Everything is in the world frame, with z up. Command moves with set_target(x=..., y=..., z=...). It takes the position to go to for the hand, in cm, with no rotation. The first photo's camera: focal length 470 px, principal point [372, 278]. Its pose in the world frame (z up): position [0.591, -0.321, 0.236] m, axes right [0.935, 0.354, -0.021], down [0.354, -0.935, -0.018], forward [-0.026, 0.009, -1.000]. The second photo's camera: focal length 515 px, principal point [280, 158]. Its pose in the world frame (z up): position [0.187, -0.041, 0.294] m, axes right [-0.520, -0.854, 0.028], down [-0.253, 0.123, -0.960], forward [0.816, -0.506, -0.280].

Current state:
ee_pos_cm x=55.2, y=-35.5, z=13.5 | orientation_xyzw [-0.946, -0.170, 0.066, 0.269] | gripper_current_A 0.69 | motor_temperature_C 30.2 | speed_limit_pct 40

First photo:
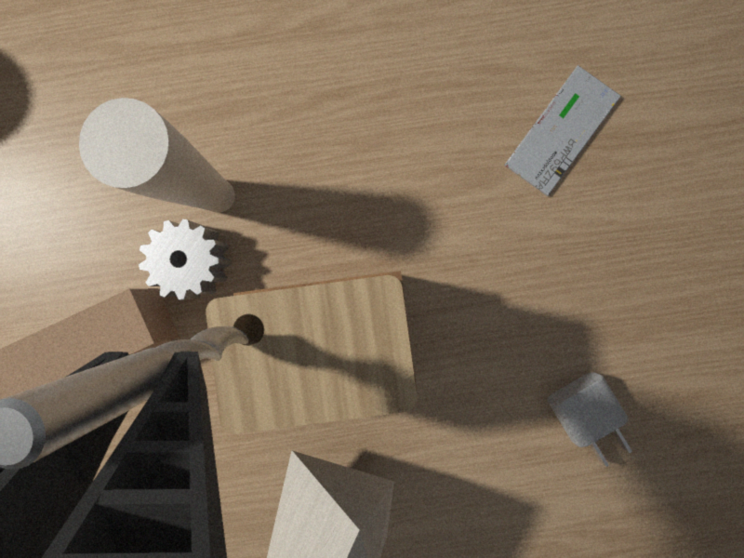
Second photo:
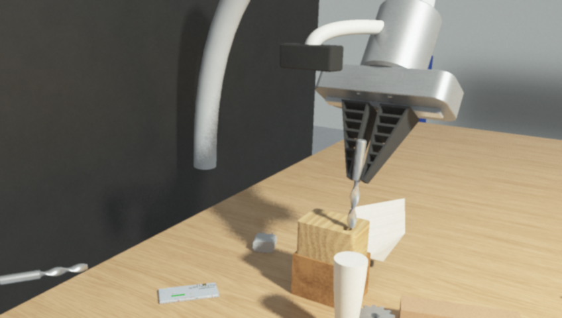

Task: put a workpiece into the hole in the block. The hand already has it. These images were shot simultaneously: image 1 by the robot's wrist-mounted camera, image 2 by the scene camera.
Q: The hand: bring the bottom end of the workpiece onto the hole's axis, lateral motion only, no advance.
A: set_target(x=55.5, y=-35.3, z=13.5)
